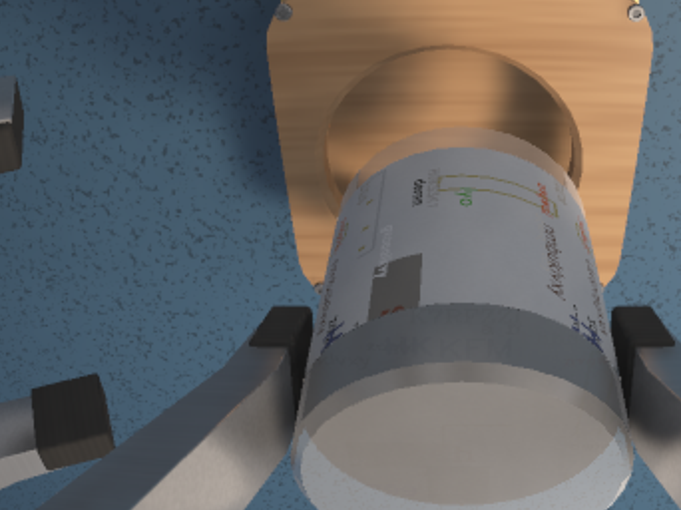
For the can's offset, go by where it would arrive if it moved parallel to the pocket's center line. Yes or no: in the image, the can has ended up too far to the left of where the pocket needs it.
No
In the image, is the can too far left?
No
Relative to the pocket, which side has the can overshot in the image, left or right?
Right
